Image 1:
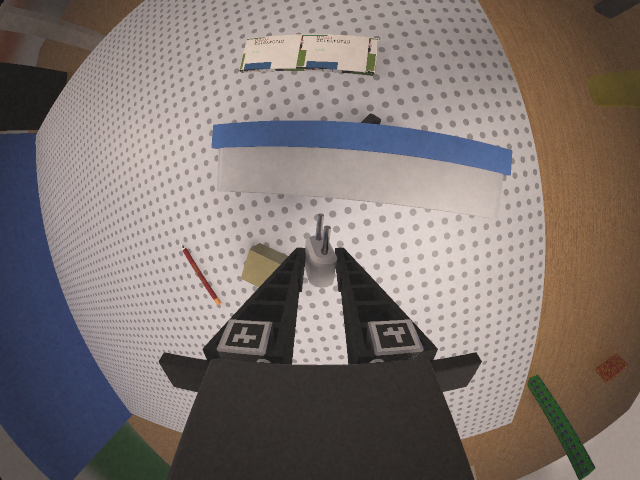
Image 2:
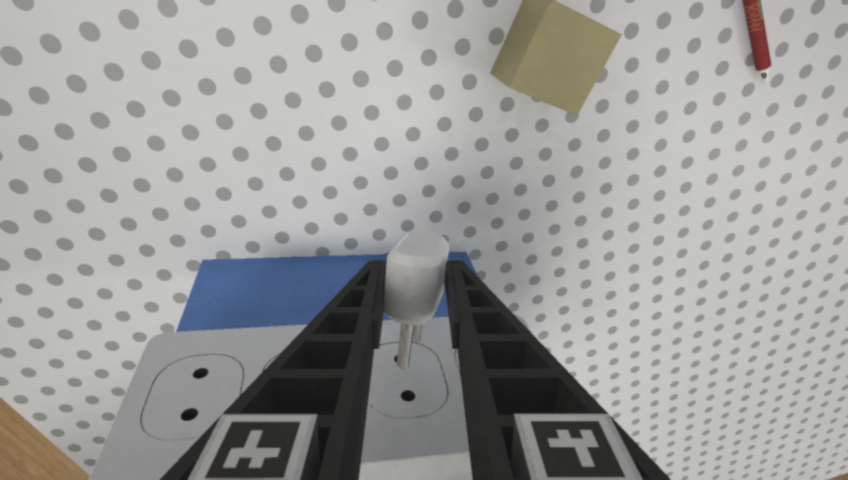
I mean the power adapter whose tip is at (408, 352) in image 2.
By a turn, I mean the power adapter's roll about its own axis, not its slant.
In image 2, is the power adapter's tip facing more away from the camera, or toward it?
Away
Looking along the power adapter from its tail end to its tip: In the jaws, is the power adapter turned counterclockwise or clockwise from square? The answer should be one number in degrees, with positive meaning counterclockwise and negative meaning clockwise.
-11.7
